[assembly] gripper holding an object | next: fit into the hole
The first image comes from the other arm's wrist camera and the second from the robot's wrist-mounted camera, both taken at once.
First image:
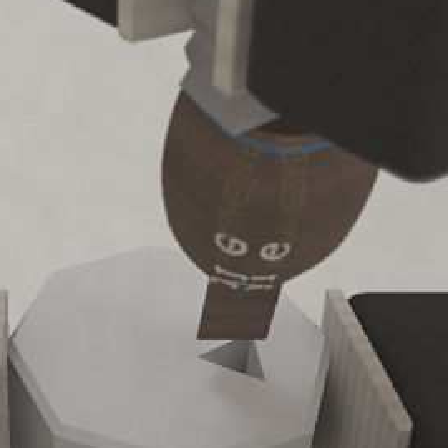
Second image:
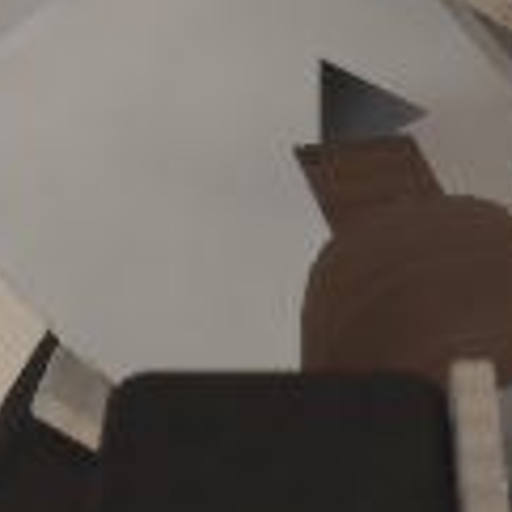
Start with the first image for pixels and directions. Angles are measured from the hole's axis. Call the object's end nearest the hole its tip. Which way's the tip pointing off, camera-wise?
Away from the camera.

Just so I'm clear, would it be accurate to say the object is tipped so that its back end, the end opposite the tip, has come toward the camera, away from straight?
Yes

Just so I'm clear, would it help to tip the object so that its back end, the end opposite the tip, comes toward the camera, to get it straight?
No

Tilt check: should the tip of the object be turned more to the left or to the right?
right

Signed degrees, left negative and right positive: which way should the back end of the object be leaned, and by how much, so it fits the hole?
-4°

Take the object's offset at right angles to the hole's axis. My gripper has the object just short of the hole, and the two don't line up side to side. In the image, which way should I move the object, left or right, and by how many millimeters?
Right, 1.3 mm

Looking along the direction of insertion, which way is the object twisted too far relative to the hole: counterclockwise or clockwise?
counterclockwise

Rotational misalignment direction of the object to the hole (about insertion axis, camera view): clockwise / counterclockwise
counterclockwise
